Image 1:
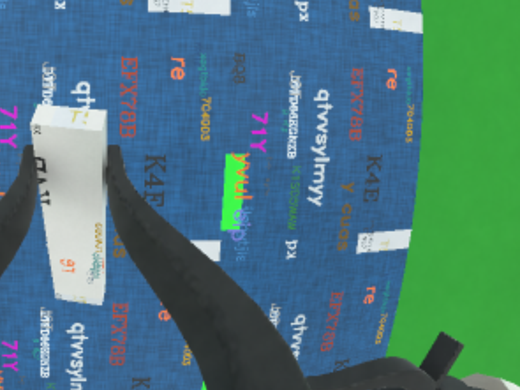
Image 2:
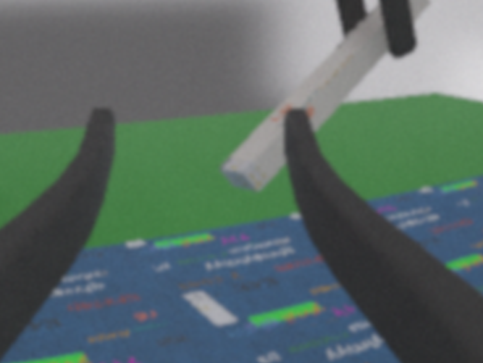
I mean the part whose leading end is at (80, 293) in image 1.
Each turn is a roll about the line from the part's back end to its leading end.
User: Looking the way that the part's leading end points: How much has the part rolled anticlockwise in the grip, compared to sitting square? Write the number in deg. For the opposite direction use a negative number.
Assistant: -12

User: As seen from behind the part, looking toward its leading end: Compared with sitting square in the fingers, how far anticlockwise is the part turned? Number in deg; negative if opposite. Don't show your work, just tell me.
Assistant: -12
